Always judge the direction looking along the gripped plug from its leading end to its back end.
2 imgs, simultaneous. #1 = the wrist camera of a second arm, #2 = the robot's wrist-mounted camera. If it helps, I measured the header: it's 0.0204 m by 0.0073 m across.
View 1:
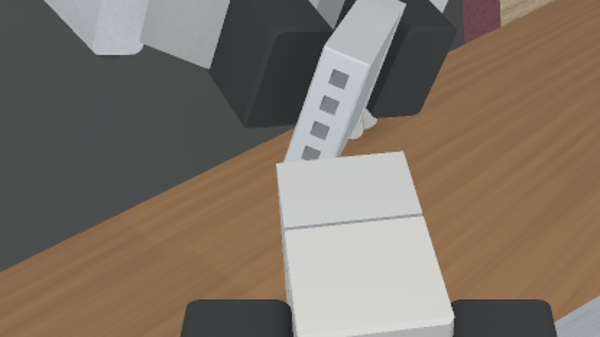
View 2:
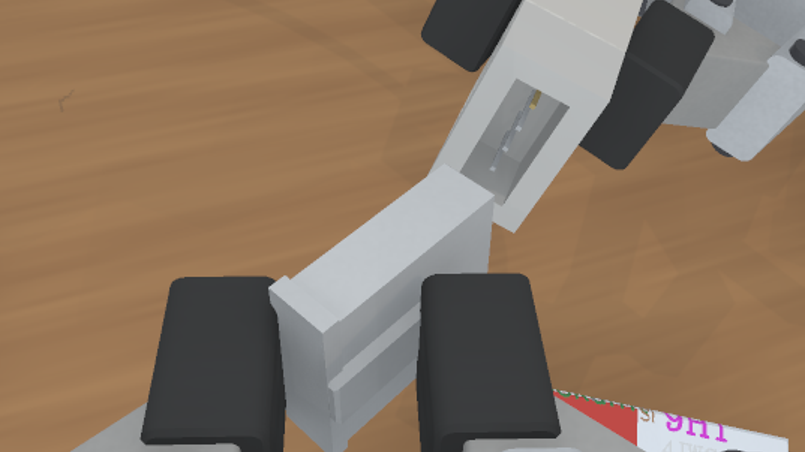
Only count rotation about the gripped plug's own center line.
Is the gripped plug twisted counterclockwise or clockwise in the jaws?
clockwise

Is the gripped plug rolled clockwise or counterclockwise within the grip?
clockwise
